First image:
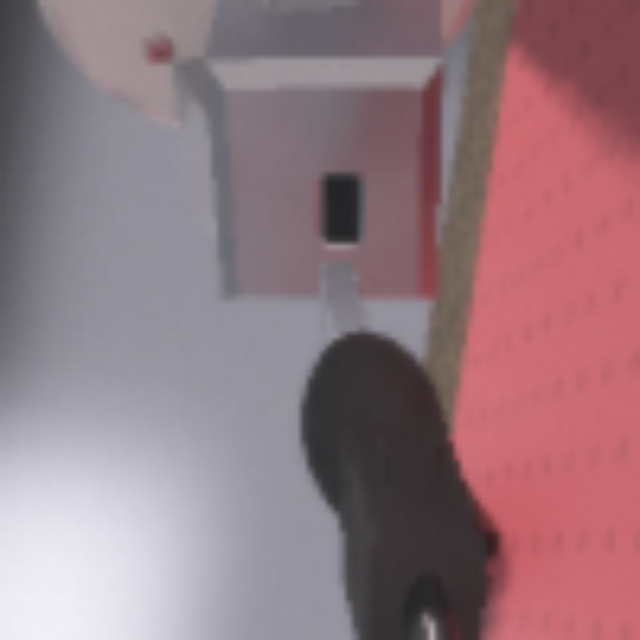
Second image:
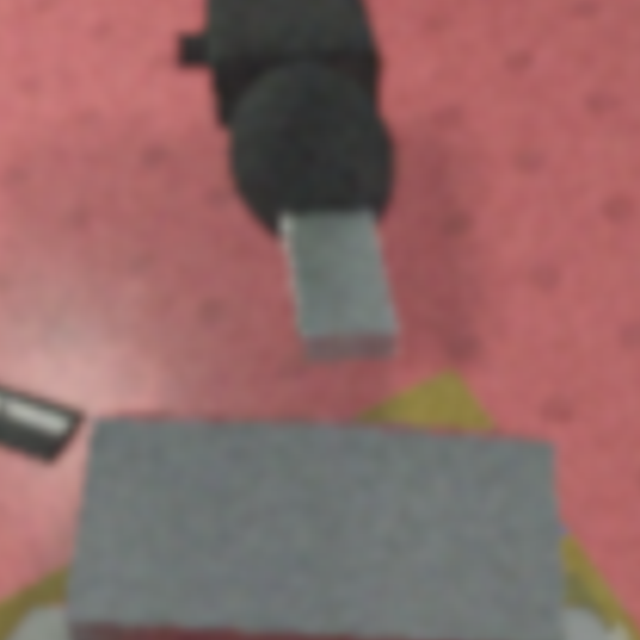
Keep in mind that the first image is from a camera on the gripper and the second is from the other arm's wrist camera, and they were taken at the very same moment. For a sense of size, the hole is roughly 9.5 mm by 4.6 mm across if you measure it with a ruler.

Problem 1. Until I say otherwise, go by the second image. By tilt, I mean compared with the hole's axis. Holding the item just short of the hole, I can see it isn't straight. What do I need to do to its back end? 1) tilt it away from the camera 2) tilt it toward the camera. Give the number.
2
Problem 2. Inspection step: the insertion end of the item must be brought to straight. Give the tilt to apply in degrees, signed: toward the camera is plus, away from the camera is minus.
-9°
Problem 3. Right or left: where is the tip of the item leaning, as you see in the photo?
right
